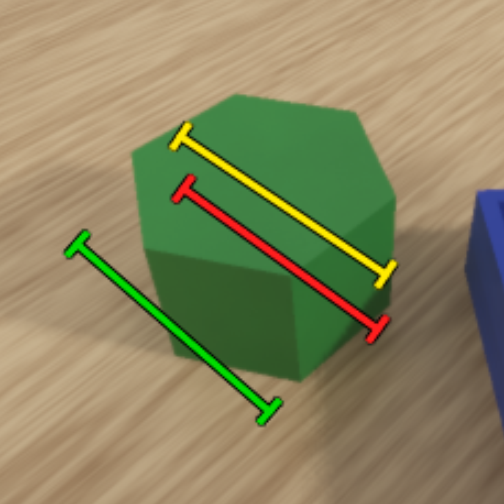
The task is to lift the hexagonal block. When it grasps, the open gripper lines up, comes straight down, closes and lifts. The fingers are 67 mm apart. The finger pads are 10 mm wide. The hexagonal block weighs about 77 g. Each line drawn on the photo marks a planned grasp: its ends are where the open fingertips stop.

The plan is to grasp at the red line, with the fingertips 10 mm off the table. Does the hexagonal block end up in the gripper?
Yes.
